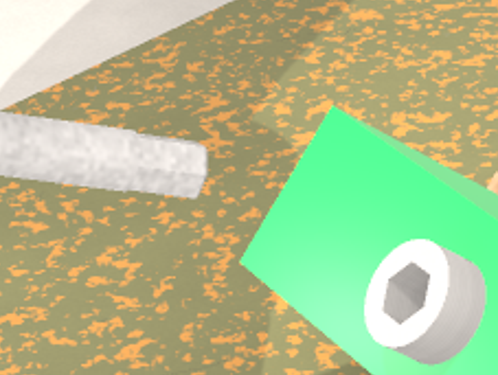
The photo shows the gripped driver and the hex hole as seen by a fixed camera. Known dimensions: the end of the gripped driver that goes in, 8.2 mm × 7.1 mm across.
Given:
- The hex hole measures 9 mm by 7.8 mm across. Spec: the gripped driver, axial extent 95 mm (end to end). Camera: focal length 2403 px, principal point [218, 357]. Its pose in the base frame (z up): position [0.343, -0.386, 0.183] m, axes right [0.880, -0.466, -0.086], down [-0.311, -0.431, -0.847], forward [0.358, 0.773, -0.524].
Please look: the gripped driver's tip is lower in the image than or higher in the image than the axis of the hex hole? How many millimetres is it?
higher, 2.6 mm
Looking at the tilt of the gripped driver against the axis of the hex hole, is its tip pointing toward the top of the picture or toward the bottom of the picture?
up
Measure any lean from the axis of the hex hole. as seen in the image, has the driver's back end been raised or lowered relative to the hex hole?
it's been lowered.
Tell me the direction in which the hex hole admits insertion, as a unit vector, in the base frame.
[0.76, 0.00, -0.65]
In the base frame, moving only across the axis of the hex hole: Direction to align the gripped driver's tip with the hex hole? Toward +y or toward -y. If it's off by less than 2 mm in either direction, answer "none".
-y
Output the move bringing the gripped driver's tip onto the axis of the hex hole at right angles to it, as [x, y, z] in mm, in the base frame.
[0.2, -21.6, 0.2]
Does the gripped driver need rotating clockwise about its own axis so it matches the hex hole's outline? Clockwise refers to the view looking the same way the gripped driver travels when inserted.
yes
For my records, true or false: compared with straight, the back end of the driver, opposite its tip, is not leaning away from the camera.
False
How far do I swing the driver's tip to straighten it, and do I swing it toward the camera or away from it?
13°, away from the camera
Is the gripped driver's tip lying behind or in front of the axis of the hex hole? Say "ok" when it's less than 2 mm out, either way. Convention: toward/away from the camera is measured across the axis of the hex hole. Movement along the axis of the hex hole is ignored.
behind
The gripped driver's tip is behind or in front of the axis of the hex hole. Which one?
behind
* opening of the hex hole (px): [406, 292]
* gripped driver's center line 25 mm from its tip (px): [20, 146]
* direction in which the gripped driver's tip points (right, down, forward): [0.92, 0.10, 0.38]
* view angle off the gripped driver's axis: 69°
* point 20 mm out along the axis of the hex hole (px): [300, 241]
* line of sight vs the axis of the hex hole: 49°
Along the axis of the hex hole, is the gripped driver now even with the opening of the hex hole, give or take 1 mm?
no
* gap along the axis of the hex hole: 24.0 mm
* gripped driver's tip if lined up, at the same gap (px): [278, 231]
